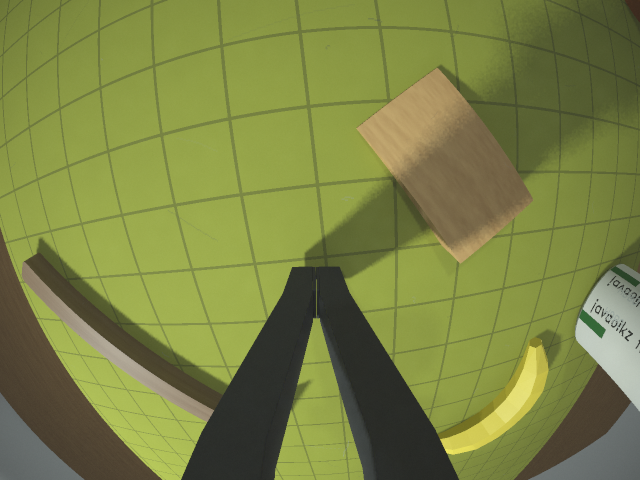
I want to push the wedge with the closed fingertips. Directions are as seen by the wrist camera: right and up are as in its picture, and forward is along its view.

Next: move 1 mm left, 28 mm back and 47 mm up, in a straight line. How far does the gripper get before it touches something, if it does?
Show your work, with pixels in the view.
Path of the gripper's tip: (316, 280) to (312, 157)
Height above the table: 6 mm to 15 mm
Nothing is in the way.
Answer: All the way
